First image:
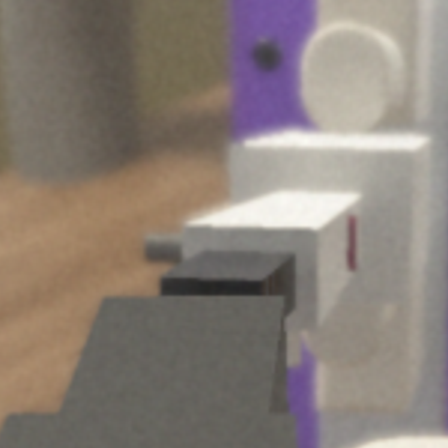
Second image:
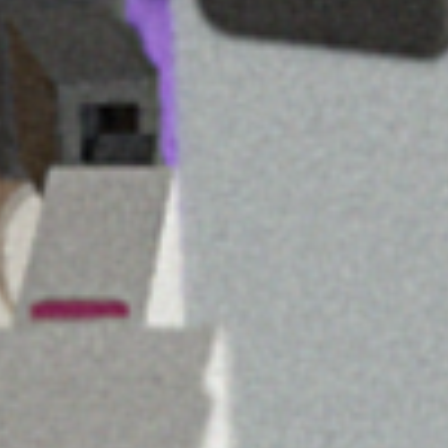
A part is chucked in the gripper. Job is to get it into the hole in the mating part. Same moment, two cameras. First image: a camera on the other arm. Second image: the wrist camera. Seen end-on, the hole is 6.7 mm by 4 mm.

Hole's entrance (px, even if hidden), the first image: (199, 354)
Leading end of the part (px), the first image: (210, 308)
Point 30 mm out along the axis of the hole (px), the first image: (241, 174)
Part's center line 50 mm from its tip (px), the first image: (311, 232)
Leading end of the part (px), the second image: (133, 186)
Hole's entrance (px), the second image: (111, 156)
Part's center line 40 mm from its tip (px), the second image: (88, 400)
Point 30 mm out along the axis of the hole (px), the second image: (229, 328)
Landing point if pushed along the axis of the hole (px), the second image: (111, 155)
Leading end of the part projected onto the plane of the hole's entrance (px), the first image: (200, 354)

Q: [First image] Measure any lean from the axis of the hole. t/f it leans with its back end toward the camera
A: false

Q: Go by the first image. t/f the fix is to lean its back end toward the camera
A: true

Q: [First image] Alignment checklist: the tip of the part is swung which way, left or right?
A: left

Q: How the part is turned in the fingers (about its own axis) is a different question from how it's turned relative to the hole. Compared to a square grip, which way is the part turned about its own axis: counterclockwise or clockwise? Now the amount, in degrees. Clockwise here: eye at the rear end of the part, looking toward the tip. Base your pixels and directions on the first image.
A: 0 degrees

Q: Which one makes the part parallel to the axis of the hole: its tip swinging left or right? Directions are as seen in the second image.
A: Left

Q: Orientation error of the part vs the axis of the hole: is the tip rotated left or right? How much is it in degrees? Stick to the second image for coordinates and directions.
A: Right, 16 degrees
